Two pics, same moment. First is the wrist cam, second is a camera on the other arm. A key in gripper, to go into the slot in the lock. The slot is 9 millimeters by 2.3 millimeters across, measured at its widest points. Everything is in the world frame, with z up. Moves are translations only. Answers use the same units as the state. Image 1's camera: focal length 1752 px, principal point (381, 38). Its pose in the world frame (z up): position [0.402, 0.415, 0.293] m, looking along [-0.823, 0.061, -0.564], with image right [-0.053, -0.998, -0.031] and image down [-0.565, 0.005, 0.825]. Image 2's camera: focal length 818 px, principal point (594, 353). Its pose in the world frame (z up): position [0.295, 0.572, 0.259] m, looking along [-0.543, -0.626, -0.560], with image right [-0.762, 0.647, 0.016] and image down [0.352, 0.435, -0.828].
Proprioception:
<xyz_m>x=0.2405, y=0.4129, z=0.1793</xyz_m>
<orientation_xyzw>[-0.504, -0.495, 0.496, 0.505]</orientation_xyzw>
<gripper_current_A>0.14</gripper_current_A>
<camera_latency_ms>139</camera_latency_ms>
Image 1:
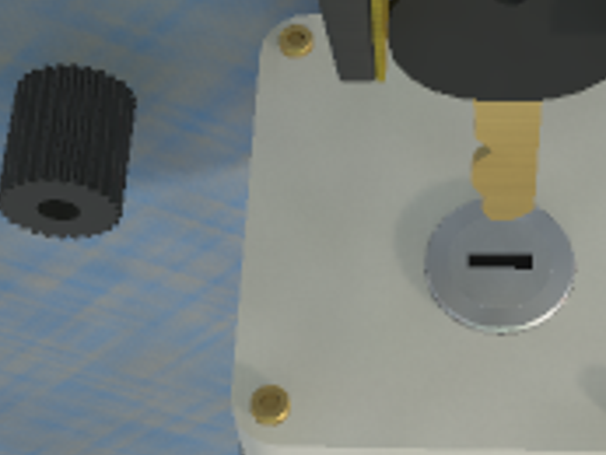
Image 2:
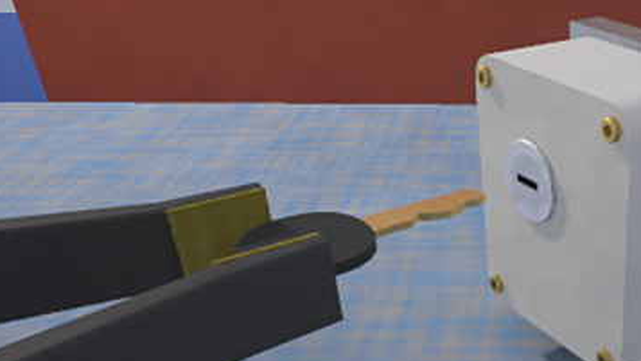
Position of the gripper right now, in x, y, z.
x=0.2405, y=0.4129, z=0.1793
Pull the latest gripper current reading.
0.14 A
